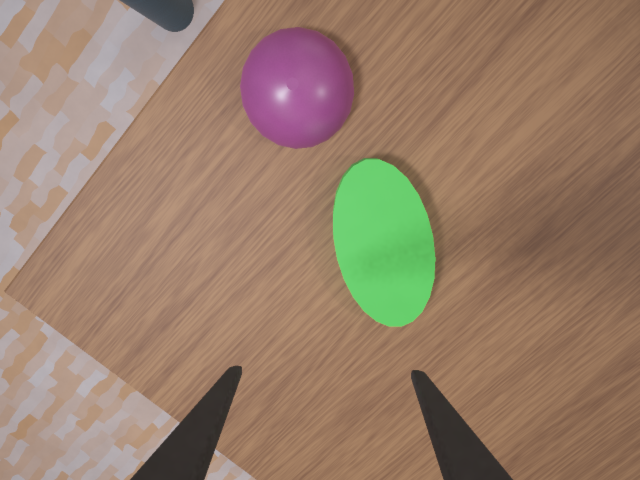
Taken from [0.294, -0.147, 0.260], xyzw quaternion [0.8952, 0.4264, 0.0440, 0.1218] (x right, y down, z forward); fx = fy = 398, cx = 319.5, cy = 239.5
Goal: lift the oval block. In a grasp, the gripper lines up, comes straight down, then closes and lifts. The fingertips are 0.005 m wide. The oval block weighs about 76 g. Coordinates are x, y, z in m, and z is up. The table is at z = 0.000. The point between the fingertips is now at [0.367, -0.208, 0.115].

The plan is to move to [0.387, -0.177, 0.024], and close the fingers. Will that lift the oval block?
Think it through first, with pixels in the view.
Open fingertips: [329, 282] and [441, 285]
Their height above the table: 0.024 m
Way in: clear.
Between the pads: nothing. They close 0.009 m short of it.
Answer: No

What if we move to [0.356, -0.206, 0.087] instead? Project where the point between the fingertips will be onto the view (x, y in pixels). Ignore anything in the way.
[316, 319]

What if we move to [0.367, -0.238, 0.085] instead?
[280, 370]

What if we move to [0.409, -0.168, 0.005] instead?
[412, 289]

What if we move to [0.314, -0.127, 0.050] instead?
[386, 141]

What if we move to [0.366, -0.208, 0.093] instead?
[326, 344]

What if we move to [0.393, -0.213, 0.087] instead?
[352, 382]

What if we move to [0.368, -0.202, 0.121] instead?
[341, 375]

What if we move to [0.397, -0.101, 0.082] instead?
[548, 248]
